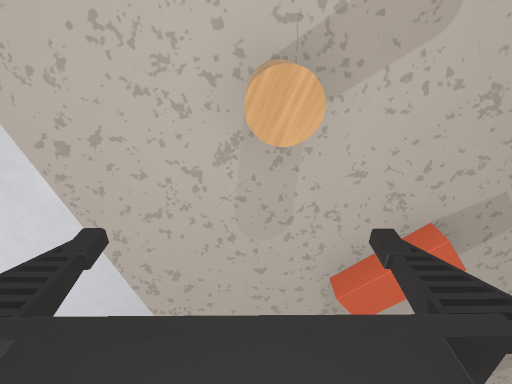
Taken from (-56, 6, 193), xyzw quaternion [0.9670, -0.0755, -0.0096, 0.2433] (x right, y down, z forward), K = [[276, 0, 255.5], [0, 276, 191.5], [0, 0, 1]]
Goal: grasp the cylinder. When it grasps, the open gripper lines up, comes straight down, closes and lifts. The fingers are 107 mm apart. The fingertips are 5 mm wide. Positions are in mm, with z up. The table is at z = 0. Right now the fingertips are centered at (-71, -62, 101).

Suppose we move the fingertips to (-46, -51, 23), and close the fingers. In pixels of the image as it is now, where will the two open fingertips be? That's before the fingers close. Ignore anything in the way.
(195, 141) and (363, 143)

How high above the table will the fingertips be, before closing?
23 mm

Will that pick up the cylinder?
No
